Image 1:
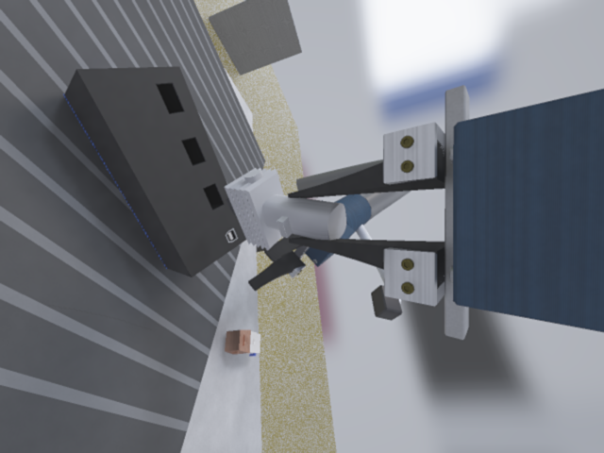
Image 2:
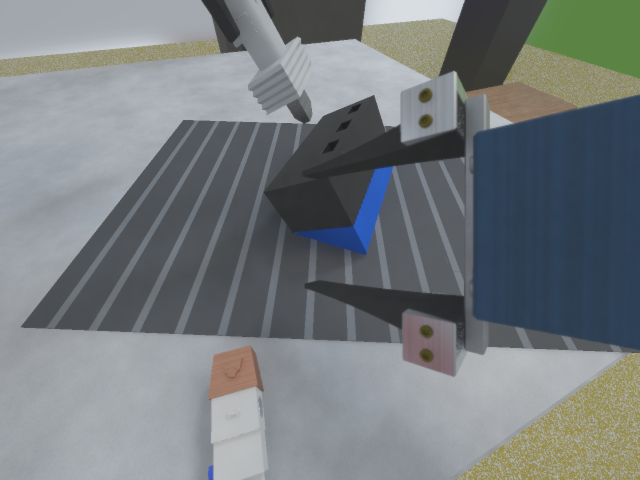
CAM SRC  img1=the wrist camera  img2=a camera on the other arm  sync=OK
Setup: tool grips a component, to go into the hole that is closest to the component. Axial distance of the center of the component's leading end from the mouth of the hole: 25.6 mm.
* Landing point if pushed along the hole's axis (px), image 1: [211, 203]
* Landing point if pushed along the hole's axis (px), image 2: [323, 150]
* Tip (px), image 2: [308, 119]
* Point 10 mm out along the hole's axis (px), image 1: [221, 196]
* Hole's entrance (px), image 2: [330, 146]
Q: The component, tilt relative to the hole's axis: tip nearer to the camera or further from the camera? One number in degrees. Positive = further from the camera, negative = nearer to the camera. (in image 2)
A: 8
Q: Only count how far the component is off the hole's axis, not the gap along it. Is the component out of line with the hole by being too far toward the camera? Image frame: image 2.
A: Yes
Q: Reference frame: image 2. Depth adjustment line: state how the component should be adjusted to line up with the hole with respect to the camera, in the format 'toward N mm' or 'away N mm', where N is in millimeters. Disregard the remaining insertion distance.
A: away 1.2 mm
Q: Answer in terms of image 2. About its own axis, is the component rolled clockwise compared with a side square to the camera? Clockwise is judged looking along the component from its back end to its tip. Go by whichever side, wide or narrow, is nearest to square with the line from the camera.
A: Yes
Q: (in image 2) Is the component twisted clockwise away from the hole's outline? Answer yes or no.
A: No
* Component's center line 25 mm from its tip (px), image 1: [255, 207]
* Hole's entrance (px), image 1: [214, 196]
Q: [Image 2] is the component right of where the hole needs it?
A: no
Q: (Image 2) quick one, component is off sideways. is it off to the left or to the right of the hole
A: to the left
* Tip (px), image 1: [230, 203]
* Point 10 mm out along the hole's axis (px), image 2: [324, 134]
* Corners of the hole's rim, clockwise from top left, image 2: [328, 142], [339, 139], [332, 150], [320, 154]
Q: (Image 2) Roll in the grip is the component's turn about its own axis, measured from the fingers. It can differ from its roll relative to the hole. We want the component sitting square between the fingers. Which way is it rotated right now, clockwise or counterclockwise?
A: Right now it's rotated counterclockwise, by 32°.
